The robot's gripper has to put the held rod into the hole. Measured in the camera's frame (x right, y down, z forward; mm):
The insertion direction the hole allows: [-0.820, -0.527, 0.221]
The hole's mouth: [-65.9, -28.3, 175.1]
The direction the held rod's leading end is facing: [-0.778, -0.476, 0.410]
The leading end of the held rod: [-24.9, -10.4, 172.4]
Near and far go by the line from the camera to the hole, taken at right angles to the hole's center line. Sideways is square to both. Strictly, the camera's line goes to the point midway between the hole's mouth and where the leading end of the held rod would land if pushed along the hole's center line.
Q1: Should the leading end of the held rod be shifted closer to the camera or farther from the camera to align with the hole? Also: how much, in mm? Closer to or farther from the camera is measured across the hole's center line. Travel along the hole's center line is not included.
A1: closer, 7 mm
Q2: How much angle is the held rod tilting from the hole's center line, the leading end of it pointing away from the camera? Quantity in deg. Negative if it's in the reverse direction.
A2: 11
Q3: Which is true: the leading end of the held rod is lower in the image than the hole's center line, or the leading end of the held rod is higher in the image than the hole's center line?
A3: higher
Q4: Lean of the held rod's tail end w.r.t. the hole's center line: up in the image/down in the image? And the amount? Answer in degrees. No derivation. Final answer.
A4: up, 1 degree
